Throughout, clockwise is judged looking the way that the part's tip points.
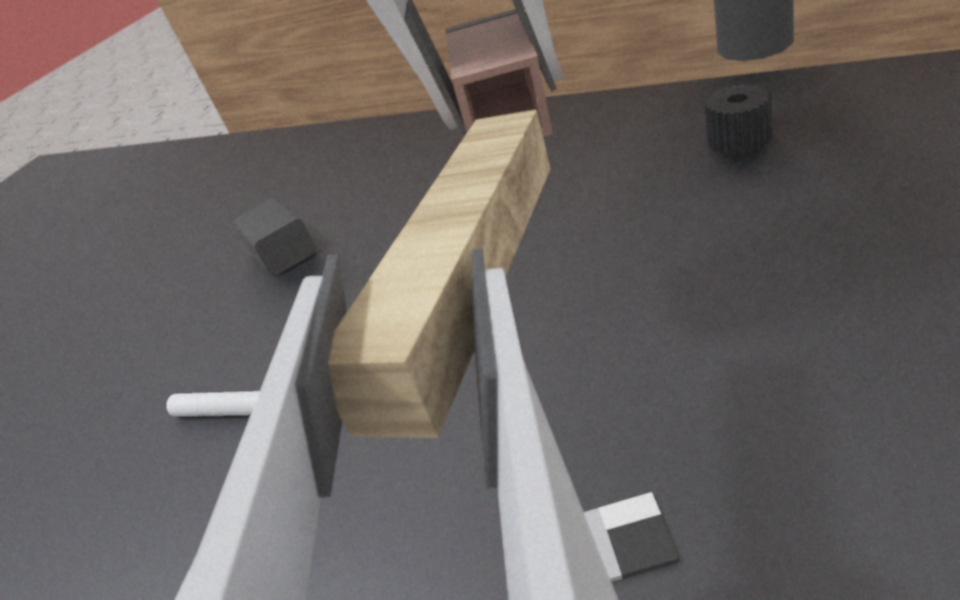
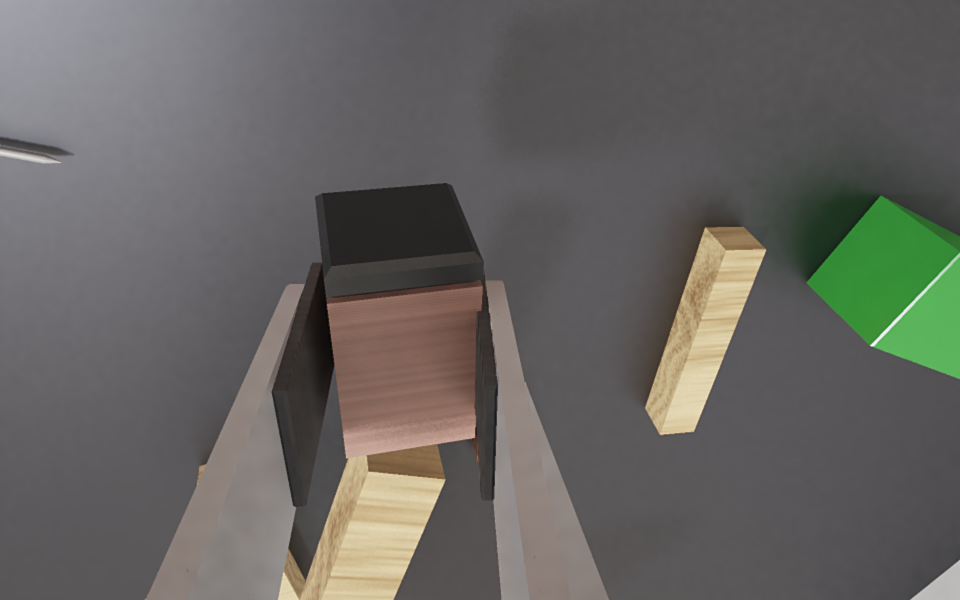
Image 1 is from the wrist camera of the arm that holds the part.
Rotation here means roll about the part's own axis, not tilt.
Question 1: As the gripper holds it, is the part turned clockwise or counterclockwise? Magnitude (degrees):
15.6 degrees counterclockwise

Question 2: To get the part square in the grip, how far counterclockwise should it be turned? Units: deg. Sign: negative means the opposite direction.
-15.6

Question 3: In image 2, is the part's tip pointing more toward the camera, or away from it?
Toward
